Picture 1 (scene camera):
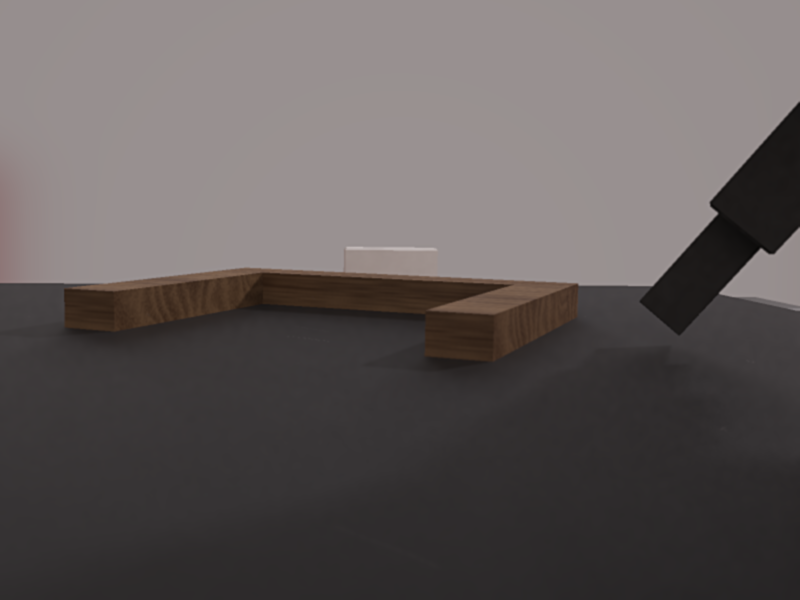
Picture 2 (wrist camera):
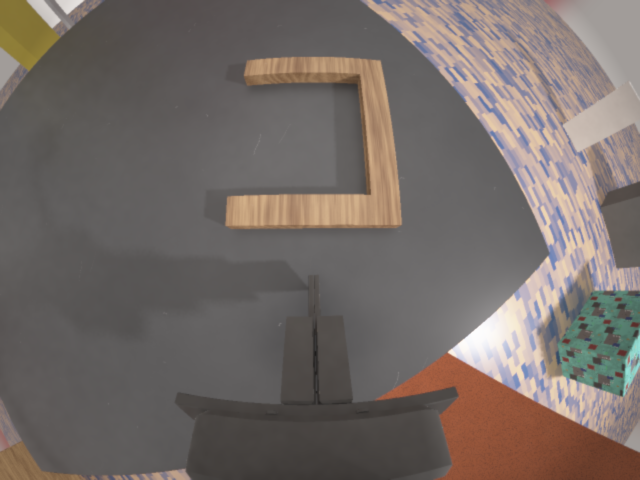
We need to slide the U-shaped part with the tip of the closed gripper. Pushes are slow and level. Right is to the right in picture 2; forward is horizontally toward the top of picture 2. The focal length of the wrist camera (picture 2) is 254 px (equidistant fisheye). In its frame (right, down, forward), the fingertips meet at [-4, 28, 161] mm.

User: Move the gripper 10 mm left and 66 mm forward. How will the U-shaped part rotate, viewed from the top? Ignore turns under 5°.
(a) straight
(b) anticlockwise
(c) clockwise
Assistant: c

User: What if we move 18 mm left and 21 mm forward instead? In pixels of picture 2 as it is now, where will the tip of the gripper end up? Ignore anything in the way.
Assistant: [285, 251]

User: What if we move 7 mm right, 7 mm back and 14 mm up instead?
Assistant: [325, 297]
